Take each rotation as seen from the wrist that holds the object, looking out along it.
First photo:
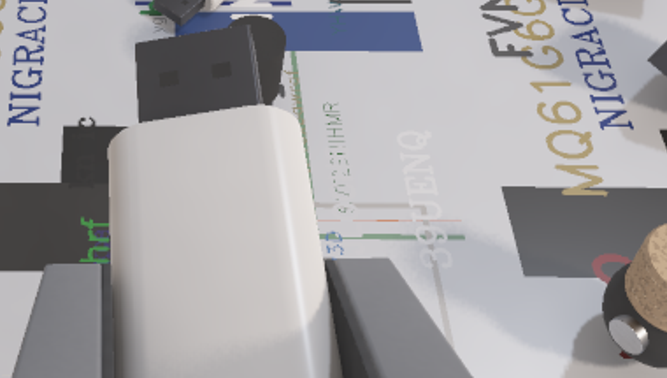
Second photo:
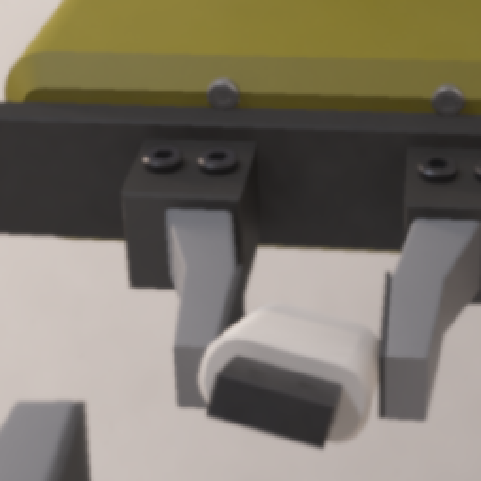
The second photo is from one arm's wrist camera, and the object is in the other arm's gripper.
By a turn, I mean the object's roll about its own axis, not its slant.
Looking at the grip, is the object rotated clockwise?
No
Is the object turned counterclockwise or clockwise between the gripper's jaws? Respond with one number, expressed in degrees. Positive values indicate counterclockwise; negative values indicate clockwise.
12
